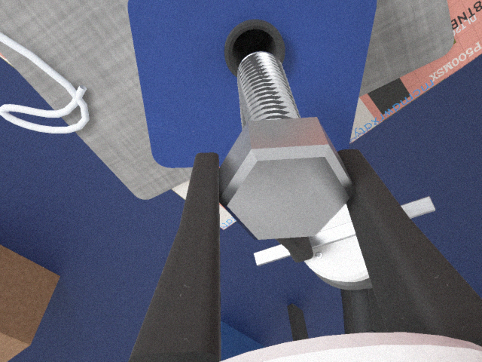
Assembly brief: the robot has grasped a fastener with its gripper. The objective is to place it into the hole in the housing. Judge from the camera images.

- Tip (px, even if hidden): (259, 73)
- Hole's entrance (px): (254, 53)
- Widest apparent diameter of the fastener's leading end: 43 px
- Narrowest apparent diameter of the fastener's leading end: 40 px
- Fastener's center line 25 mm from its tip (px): (265, 100)
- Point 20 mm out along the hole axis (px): (258, 68)
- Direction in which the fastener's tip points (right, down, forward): [-0.05, -0.62, 0.78]
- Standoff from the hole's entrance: 23.5 mm
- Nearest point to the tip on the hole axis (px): (259, 71)
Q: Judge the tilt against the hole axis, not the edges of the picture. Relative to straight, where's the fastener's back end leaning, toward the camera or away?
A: It's leaning away from the camera.
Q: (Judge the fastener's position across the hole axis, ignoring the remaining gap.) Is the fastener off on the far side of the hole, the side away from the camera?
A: Yes
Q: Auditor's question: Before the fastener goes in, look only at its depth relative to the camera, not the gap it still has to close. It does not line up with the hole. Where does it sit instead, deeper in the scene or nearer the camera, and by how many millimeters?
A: Deeper in the scene, 0.9 mm
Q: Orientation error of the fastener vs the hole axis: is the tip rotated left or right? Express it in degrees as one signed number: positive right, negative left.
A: 0.7
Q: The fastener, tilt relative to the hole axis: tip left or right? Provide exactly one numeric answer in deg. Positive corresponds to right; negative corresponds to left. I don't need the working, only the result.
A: 0.7
